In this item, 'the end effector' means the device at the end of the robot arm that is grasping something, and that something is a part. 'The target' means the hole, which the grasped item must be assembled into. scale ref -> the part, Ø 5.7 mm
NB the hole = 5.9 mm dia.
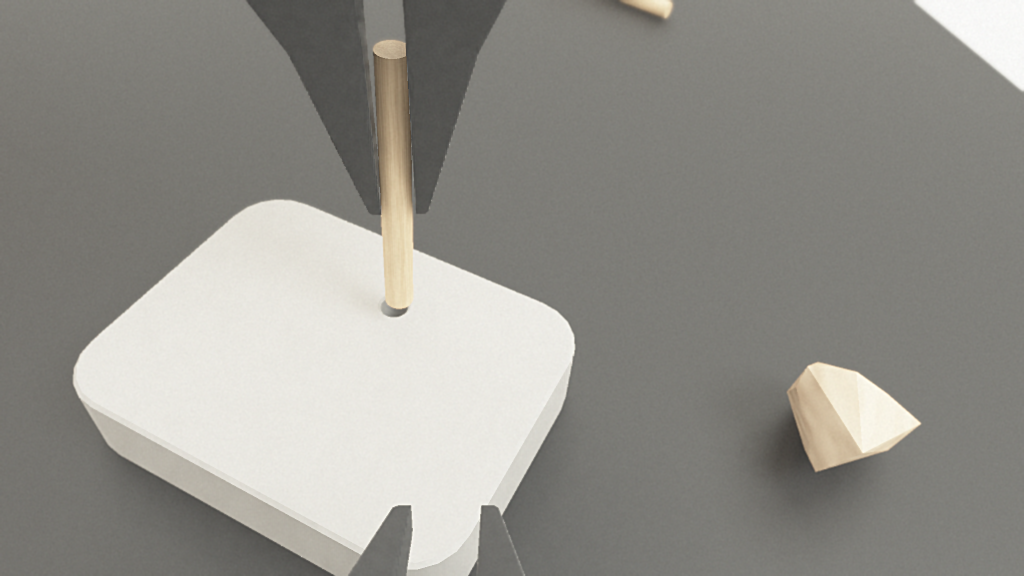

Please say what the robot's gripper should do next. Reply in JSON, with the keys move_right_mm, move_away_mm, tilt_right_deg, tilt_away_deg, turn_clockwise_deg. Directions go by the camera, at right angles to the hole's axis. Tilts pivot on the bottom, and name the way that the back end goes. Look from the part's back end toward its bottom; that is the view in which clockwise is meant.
{"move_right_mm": -1.1, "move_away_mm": 4.0, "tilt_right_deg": -1, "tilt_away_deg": -2, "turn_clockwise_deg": 0}
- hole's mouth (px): (394, 305)
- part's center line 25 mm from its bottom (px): (396, 203)
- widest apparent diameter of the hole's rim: 28 px
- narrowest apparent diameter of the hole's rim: 21 px
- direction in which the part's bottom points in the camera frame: [-0.08, 0.69, 0.72]
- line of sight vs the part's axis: 43.2°
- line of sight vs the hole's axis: 41.0°
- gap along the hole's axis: 7 mm
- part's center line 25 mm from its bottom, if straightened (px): (393, 206)
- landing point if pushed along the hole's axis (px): (400, 319)
